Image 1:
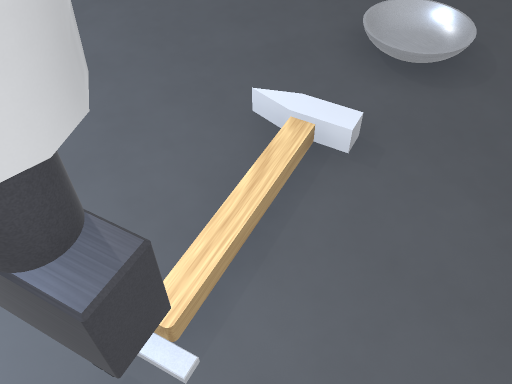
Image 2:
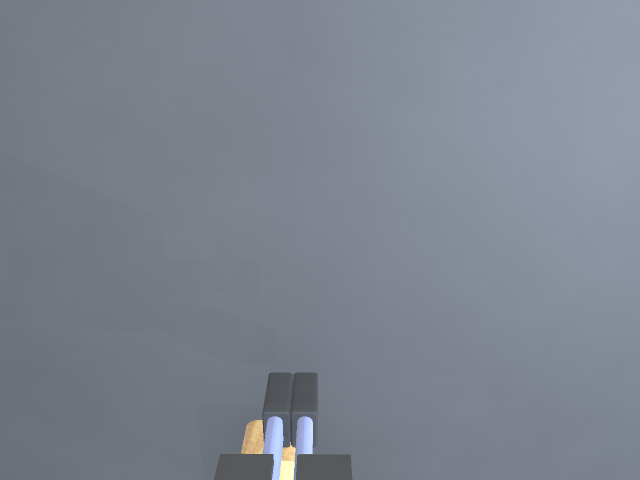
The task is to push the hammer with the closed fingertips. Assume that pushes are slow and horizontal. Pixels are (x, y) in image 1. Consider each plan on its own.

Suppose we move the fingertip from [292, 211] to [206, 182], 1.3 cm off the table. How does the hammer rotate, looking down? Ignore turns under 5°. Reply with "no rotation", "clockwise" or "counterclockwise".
clockwise

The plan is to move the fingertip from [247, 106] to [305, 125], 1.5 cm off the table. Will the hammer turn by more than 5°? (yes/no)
no

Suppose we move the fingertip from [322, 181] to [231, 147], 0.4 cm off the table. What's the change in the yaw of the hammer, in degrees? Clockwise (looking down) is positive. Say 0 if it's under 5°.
51

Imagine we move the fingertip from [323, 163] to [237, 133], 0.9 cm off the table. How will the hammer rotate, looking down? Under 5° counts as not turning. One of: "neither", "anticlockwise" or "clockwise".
clockwise

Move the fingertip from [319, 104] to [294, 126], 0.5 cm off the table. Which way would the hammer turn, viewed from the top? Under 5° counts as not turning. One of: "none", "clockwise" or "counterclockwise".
counterclockwise
